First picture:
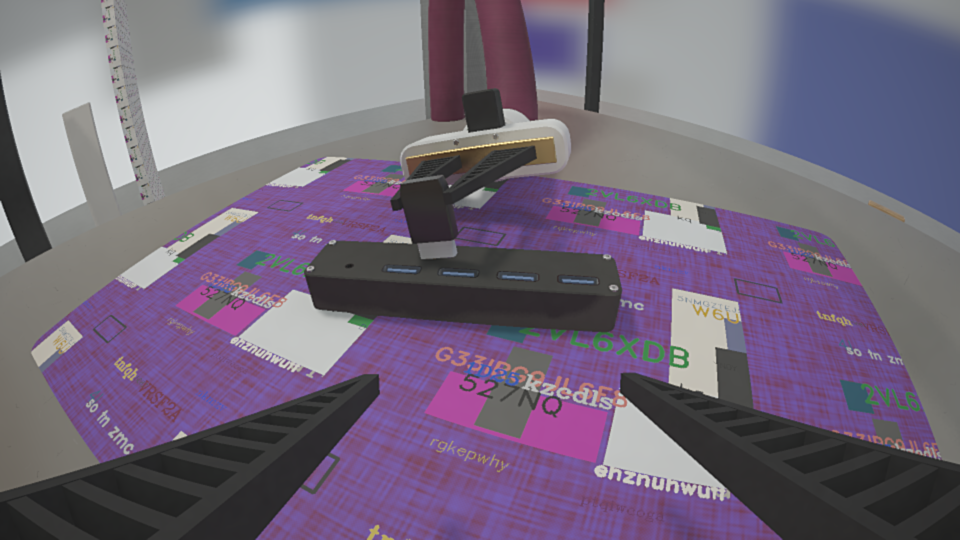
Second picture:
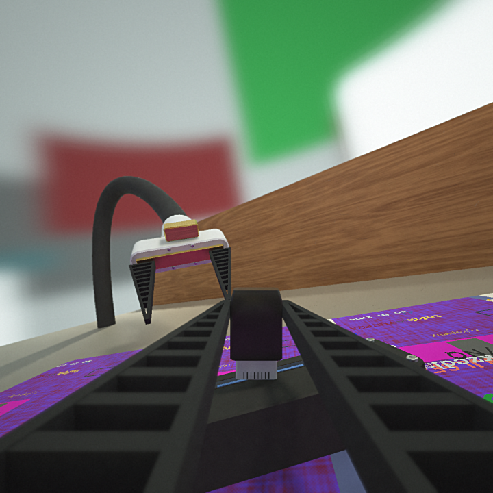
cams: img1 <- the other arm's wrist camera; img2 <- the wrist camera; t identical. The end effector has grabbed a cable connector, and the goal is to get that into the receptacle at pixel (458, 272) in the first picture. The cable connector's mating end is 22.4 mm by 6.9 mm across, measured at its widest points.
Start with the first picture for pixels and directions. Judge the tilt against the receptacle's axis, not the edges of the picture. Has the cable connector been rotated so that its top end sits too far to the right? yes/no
no

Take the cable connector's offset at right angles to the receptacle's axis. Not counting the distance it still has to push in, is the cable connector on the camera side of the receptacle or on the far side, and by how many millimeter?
On the far side, 13.6 mm.

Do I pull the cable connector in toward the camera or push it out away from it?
Pull it in toward the camera, 13.6 mm.

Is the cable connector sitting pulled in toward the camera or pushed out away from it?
Pushed out away from the camera, 13.6 mm.

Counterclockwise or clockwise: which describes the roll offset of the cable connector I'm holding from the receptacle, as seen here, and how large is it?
Clockwise, 6°.

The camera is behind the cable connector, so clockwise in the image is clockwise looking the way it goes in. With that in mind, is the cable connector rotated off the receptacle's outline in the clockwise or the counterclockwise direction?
It's rotated off in the clockwise direction.

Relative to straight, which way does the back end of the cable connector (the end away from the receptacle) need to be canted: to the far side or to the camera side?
Camera side

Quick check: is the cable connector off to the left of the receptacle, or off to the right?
It's off to the left.
